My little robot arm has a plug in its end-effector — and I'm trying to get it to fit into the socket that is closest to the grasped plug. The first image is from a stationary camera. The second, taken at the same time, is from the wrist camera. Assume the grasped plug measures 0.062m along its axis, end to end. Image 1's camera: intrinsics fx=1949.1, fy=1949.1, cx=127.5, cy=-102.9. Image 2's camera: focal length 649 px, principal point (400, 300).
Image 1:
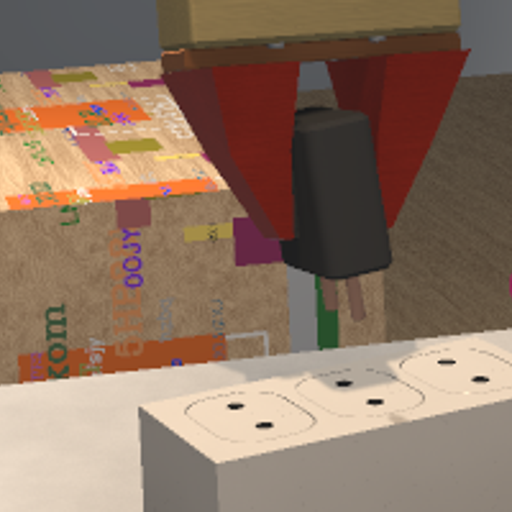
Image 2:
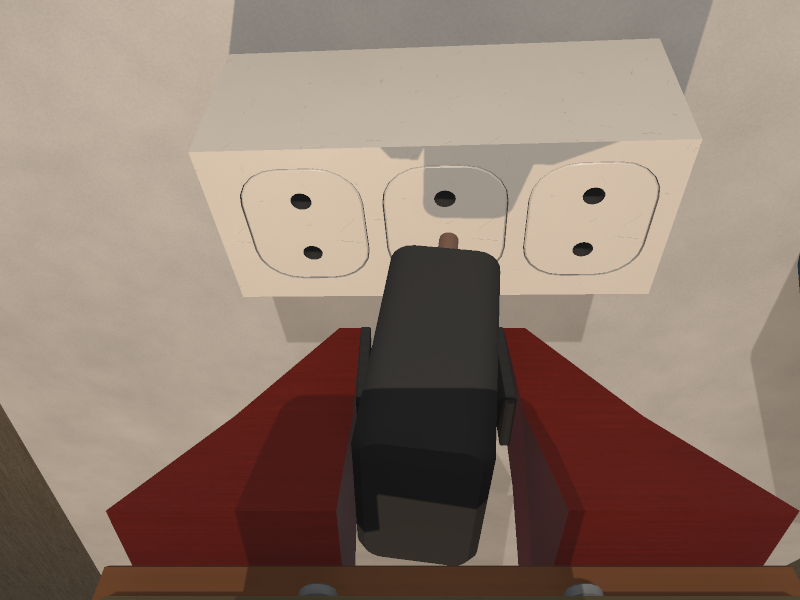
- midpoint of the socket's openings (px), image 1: (359, 392)
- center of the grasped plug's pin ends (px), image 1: (345, 314)
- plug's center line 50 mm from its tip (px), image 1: (318, 154)
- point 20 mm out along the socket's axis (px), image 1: (356, 328)
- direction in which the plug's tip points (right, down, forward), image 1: [0.17, 0.99, 0.01]
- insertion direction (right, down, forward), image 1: [0.05, 0.99, 0.09]
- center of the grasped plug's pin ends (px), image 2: (446, 270)
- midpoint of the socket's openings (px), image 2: (445, 226)
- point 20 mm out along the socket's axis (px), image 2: (445, 281)
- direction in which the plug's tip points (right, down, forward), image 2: [0.13, -0.68, 0.72]
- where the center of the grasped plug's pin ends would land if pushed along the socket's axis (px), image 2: (446, 206)
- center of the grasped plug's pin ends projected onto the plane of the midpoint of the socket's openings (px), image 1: (348, 385)

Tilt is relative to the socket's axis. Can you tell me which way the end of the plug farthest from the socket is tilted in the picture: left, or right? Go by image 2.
Left

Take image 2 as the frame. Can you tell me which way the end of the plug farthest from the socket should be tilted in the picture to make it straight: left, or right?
Right

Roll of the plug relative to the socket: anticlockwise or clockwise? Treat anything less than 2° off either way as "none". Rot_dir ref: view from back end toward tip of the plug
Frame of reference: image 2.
clockwise

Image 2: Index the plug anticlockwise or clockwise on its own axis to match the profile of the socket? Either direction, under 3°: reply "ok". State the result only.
anticlockwise

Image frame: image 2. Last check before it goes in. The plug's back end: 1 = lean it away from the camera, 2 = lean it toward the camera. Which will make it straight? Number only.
1

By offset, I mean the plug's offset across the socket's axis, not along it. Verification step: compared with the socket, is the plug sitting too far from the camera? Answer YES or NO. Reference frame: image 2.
NO
